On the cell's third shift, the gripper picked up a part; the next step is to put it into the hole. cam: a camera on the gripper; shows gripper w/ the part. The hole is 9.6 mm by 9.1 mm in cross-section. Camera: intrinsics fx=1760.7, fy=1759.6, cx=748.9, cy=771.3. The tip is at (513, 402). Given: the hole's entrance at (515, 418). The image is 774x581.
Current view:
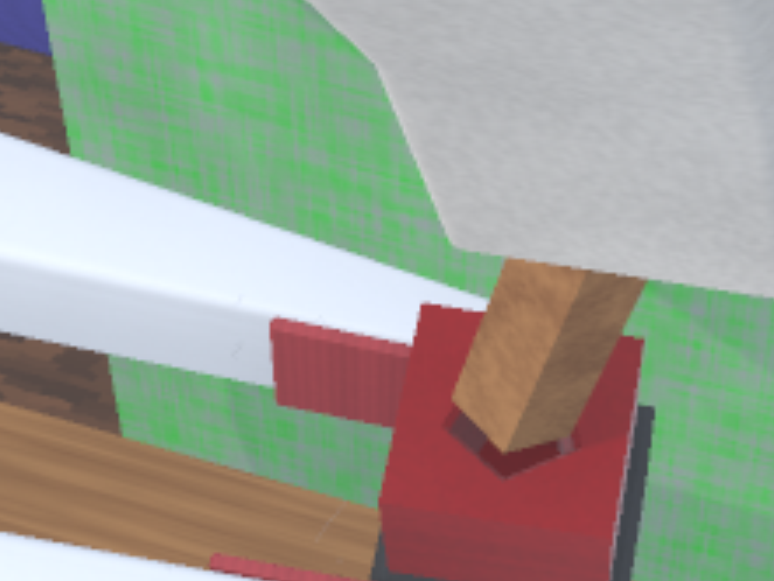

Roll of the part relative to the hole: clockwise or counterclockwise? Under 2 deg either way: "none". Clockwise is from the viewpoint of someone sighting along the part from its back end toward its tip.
none
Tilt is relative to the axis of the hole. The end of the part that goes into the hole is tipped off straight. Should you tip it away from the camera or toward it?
away
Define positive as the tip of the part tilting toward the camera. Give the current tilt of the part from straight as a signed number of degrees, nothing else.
4.1
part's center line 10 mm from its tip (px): (549, 320)
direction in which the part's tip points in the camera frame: [-0.37, 0.41, 0.83]
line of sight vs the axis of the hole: 32.3 deg
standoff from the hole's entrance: 2.3 mm
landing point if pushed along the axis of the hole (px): (513, 418)
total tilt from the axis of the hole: 15.9 deg
